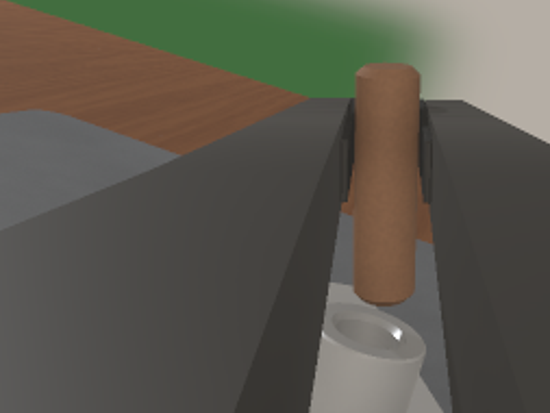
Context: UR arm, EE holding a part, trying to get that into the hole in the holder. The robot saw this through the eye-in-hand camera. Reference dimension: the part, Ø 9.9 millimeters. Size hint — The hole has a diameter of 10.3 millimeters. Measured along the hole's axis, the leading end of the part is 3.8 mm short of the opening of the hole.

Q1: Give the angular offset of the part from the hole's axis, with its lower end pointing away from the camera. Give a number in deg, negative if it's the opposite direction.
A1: 5
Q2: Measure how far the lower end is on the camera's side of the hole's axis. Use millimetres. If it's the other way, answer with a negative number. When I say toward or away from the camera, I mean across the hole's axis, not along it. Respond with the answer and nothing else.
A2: -5.2
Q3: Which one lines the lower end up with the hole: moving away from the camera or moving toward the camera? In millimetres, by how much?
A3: toward, 5.2 mm
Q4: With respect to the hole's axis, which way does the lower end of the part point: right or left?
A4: right
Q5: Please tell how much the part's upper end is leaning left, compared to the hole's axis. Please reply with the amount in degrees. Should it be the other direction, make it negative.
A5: 15
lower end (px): [383, 296]
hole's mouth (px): [369, 329]
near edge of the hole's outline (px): [364, 342]
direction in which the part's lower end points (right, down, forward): [-0.02, 0.98, 0.17]
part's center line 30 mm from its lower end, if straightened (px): [438, 118]
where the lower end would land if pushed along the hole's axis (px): [376, 318]
